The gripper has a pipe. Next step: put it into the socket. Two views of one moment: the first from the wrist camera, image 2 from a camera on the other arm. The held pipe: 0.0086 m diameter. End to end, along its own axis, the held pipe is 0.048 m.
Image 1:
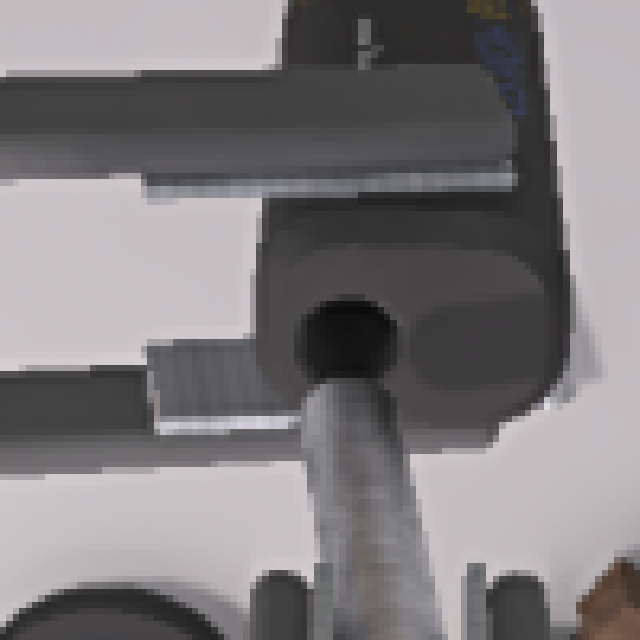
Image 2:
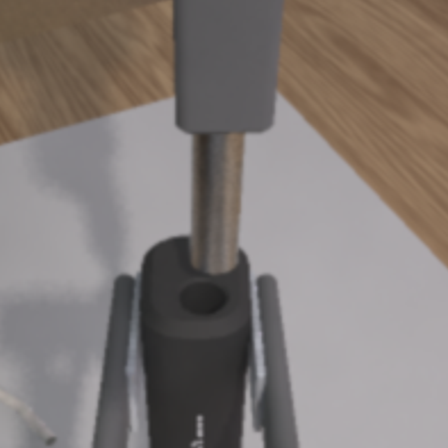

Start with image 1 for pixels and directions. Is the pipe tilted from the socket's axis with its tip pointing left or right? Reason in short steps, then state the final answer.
Tip at (349,420)
30 mm back along its center line: (387,632)
If it were straight, that would be at (341,628)
The difference has a component of 45.6 px right
At about 13.29 px/mm, that's 45.6 / 13.29 = 3.4 mm
Its back end leans asin(3.4 / 30) = 7° that way, so its tip points left
=> Left
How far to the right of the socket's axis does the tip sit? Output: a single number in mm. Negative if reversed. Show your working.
Tip at (349,420), socket at (351,346)
Gap along the axis ≈ 9.3 mm
Pushed straight in, it lands at (351,365)
Its miss has a component of 1.1 px right
Scale that way ≈ 11.35 px/mm
Offset = 1.1 / 11.35 = 0.1 mm
=> 0.1
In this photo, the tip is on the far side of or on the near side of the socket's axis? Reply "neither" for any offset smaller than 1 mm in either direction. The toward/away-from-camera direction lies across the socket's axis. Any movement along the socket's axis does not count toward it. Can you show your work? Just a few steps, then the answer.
Image 1: tip at (349,420), socket at (351,346)
Image 2: tip at (213,259), socket at (202,295)
Let g be the gap along the axis, d the offset away from image 1's camera, and s the offset to the right in image 1
s ≈ 0.1 mm
In image 1 it looks 6.3 mm out along the axis: 0.49 g + 0.87 d = 6.3
In image 2 it looks 6.6 mm out along the axis: 0.7 g - 0.01 d + 0.71 s = 6.6
Solving: g = 9.4 mm, d = 2.0 mm
=> Far side
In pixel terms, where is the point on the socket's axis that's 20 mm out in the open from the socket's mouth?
(346,468)
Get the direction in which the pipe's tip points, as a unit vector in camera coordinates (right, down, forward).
[-0.15, -0.63, 0.77]
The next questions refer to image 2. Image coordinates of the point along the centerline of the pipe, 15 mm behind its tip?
(216,187)
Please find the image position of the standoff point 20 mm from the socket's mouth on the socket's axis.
(203,213)
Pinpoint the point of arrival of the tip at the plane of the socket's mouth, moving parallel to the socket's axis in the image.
(213,295)
